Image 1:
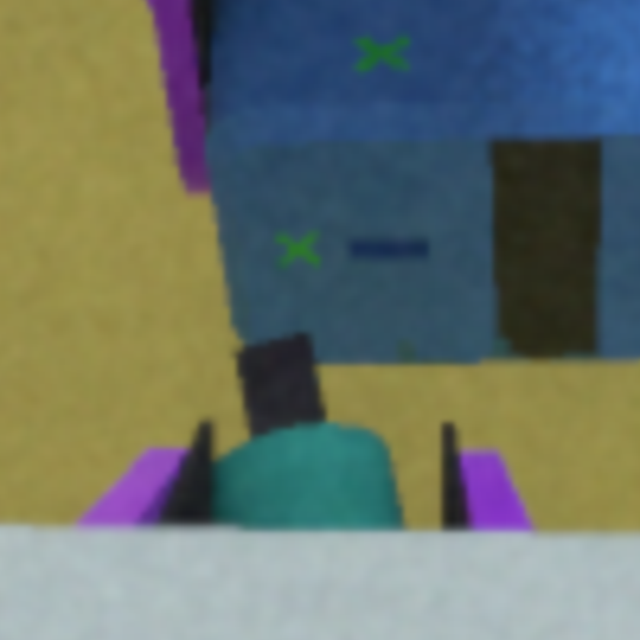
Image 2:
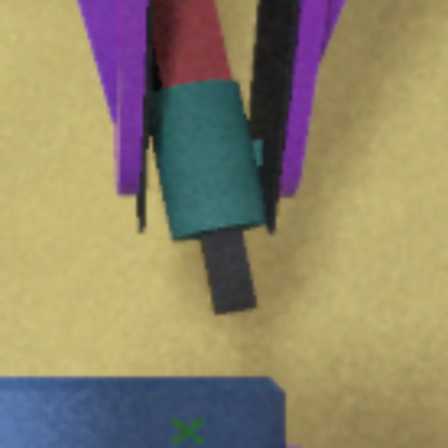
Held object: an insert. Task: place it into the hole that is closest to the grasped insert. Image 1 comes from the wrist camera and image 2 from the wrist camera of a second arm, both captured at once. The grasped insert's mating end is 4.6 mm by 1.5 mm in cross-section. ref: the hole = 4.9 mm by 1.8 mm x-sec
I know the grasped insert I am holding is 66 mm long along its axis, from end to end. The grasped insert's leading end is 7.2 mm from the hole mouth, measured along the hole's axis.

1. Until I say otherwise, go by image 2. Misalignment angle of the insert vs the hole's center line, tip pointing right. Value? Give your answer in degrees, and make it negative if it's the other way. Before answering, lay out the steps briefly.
Tip at (236, 312)
30 mm back along its center line: (181, 45)
If it were straight, that would be at (230, 41)
The difference has a component of 49.8 px left
At about 9.07 px/mm, that's 49.8 / 9.07 = 5.5 mm
Its tail end leans asin(5.5 / 30) = 11° that way, so its tip points right
Answer: +11

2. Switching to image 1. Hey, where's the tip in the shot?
(273, 346)

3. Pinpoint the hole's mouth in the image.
(388, 249)

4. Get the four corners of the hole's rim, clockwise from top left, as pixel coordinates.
(347, 241), (427, 239), (428, 257), (349, 259)

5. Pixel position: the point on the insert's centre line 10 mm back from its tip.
(299, 485)

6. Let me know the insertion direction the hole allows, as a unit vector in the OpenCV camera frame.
[0.03, -0.81, 0.59]

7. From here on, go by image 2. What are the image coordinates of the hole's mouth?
(173, 379)

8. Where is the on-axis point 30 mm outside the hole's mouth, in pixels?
(170, 103)

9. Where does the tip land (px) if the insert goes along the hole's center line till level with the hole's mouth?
(236, 379)

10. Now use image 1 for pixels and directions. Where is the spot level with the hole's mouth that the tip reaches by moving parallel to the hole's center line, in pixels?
(277, 250)
